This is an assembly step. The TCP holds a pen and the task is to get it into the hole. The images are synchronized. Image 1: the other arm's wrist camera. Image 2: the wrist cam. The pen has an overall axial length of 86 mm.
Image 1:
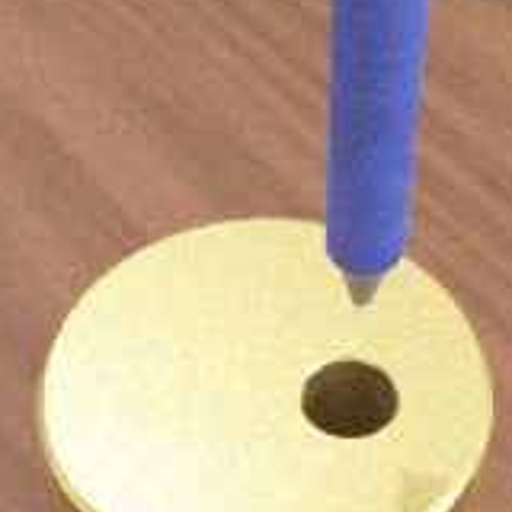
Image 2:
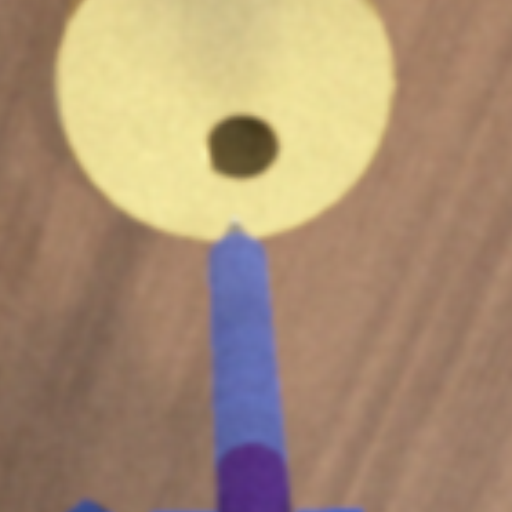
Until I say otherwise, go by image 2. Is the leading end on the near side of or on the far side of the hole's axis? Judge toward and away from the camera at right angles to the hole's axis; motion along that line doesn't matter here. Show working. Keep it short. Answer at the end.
Image 2: leading end at (234, 218), hole at (242, 148)
Image 1: leading end at (360, 312), hole at (349, 396)
Let g be the gap along the axis, d the offset away from image 2's camera, and s the offset to the right in image 2
s ≈ -1.7 mm
In image 2 it looks 9.0 mm out along the axis: 0.47 g + 0.89 d + 0.01 s = 9.0
In image 1 it looks 8.0 mm out along the axis: 0.59 g - 0.33 d + 0.74 s = 8.0
Solving: g = 16.5 mm, d = 1.4 mm
Answer: far side
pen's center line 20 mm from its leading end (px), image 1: (369, 161)
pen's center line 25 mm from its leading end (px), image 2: (242, 332)
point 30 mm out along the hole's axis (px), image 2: (251, 264)
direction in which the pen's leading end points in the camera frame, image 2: [0.00, -0.30, 0.95]
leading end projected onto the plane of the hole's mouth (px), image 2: (230, 158)
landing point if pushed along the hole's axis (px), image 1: (354, 412)

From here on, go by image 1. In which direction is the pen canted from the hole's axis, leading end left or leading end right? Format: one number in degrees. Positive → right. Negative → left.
0

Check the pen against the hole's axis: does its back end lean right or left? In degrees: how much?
0°
